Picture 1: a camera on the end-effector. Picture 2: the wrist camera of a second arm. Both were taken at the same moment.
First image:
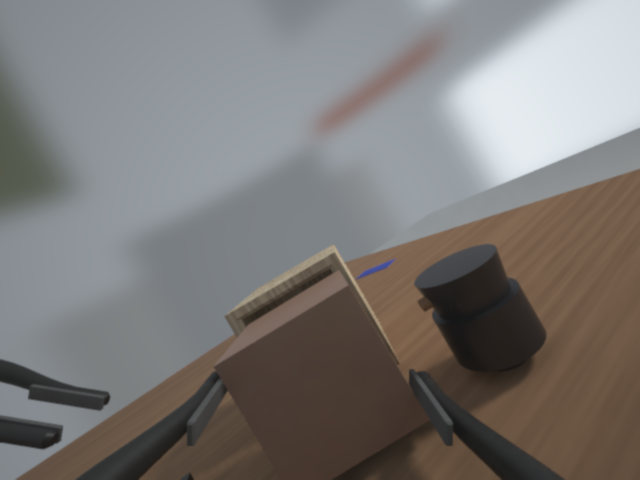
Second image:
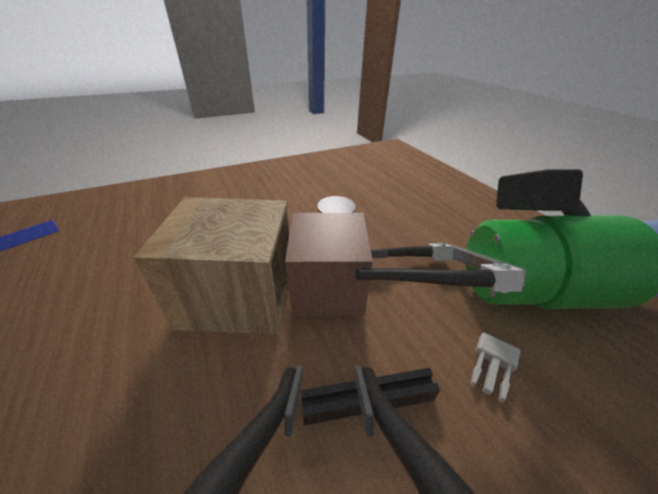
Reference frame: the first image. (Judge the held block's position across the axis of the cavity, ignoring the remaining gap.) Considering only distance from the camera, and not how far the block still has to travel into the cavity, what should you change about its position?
Move it farther from the camera
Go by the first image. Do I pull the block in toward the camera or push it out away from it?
Push it out away from the camera, 1.5 mm.
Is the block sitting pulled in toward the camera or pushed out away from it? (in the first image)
Pulled in toward the camera, 1.5 mm.
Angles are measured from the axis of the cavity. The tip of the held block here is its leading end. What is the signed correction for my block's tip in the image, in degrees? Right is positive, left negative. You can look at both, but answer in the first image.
2°
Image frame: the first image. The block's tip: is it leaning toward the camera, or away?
away
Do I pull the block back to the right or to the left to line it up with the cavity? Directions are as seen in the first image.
left
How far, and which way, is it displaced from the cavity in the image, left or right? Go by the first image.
5.3 mm right
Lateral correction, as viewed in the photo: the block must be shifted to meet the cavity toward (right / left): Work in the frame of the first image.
Left
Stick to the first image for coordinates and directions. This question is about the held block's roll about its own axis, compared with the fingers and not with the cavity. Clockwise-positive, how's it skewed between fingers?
-31°
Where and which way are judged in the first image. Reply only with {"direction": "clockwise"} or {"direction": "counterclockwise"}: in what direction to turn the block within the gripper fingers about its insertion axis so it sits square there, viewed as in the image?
{"direction": "clockwise"}
